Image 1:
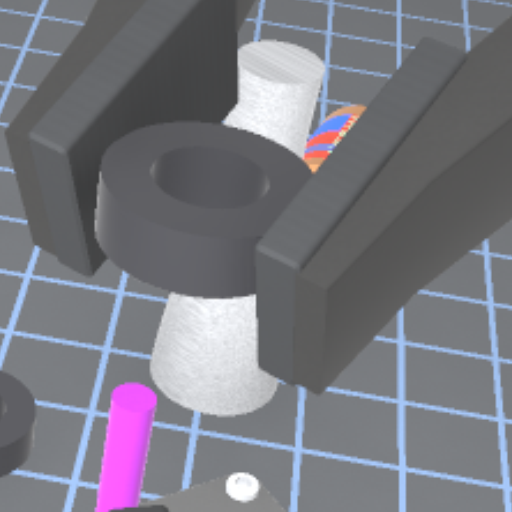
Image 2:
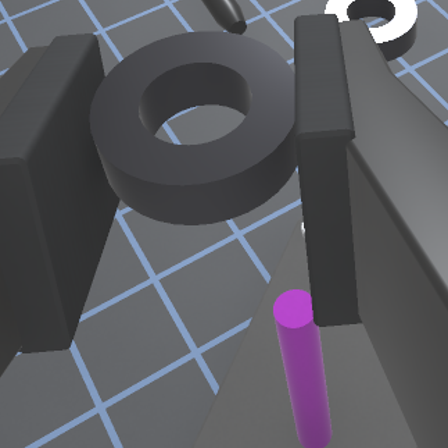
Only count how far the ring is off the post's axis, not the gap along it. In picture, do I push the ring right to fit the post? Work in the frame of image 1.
No
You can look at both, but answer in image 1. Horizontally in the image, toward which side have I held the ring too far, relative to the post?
The right.
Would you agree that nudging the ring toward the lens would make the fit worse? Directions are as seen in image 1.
Yes
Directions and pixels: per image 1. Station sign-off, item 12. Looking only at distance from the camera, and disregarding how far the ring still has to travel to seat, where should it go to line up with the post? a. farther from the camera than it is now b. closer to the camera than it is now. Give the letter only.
a
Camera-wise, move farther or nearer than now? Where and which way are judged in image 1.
Farther
